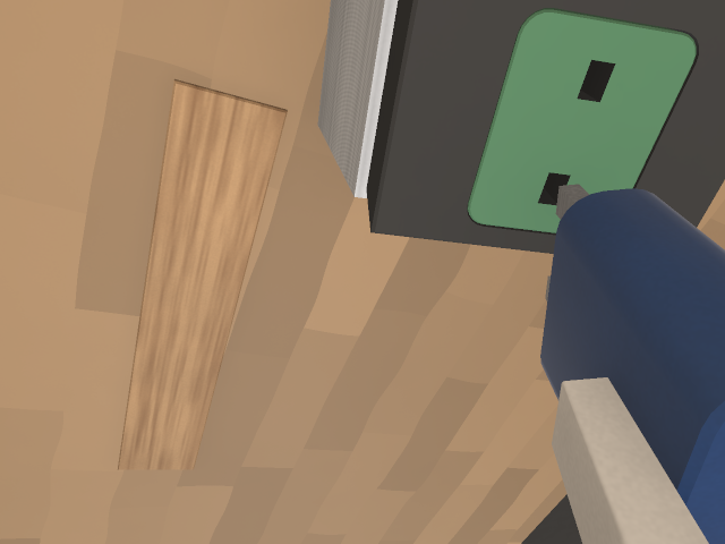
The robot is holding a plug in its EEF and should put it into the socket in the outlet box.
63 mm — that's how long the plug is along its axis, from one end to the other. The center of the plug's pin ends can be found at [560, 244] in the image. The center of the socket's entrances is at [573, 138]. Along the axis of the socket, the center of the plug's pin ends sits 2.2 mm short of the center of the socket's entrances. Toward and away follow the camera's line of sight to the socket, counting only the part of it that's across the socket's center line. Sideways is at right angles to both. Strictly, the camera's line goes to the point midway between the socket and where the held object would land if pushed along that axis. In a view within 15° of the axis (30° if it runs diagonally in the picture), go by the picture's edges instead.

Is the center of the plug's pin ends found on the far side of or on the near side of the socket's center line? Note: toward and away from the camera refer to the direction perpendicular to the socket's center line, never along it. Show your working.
Tip at [560, 244], socket at [573, 138]
Gap along the axis ≈ 2.2 mm
Pushed straight in, it lands at [556, 239]
Its miss has a component of 67.8 px to the far side
Scale that way ≈ 3.98 px/mm
Offset = 67.8 / 3.98 = 17.0 mm
Answer: Far side
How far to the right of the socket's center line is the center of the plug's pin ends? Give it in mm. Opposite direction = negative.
-15.4
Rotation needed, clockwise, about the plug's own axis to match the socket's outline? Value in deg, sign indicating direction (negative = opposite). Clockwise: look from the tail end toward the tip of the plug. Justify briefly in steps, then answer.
Across its tip, its midline runs from [550, 244] to [569, 243]
Matched to the socket, that would run from [551, 242] to [568, 245]
So it's rolled about 14° counterclockwise
Answer: 14
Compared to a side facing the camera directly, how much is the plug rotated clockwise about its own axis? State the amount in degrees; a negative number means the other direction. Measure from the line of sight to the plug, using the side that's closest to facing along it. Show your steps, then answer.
Across its tip, its midline runs from [550, 244] to [569, 243]
Square to the camera, that would run from [552, 249] to [568, 238]
So it's rolled about 35° clockwise
Answer: 35
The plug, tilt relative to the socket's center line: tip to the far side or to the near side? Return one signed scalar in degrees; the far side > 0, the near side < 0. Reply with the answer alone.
1
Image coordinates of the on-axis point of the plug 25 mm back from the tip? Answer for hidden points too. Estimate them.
[609, 312]
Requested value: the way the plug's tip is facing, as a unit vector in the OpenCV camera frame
[-0.02, -0.53, 0.84]
